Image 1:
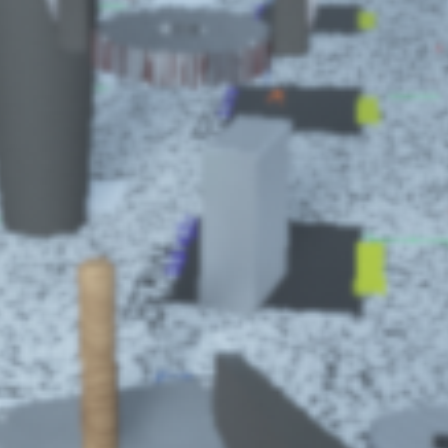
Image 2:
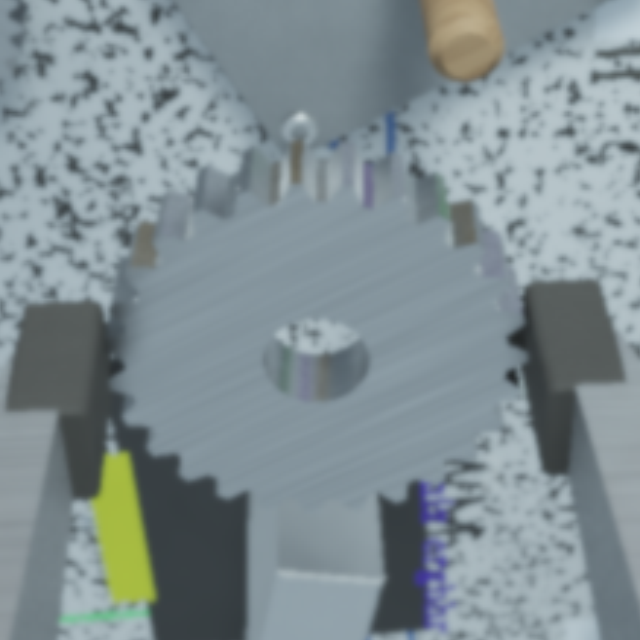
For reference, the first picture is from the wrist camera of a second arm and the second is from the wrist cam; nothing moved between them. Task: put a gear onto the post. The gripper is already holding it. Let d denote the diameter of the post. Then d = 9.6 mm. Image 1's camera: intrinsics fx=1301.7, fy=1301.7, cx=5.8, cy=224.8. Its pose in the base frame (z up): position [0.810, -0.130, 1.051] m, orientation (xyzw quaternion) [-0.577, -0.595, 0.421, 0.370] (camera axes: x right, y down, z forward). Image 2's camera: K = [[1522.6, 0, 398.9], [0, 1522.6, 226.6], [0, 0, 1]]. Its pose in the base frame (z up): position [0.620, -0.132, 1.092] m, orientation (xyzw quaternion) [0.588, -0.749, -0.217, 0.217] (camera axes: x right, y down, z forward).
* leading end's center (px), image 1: (181, 62)
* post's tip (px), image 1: (96, 261)
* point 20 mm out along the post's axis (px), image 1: (94, 182)
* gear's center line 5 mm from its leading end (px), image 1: (182, 39)
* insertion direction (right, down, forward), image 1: [0.05, 0.93, 0.37]
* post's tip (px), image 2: (468, 55)
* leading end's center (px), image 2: (317, 313)
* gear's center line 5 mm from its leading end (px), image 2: (316, 345)
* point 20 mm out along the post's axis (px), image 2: (486, 141)
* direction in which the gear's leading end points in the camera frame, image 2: [-0.03, -0.56, 0.83]
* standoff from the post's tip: 4.93 cm
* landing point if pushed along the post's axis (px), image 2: (307, 64)
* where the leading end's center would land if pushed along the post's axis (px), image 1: (180, 266)

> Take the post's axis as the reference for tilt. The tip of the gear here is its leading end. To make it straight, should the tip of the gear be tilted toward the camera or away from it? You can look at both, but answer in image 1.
The tip should be tilted 2° toward the camera.

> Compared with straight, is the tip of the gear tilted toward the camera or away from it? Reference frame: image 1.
The tip is tilted 2° away from the camera.

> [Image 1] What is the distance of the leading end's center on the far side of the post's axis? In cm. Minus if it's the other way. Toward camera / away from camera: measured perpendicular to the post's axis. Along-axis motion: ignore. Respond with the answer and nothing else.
-0.33

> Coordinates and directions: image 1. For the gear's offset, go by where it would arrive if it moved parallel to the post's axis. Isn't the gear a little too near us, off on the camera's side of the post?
Yes
